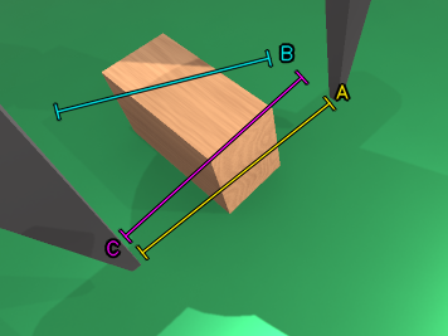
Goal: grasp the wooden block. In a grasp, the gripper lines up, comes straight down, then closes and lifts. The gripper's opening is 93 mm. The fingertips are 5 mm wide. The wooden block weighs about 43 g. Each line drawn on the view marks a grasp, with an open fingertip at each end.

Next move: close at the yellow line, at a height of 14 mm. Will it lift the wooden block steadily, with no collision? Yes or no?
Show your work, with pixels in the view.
Open fingertips: (142, 252) and (329, 103)
Way in: clear.
The fingers overlap it by 25 mm from their tips.
Width at the pads: 29 mm
Once gripped, the pads press on it head-on.
Weight: about 43 g
Center of mass: (195, 121), 31 mm horizontally from the middle of where it's gripped
The pads can hold that.
Answer: Yes
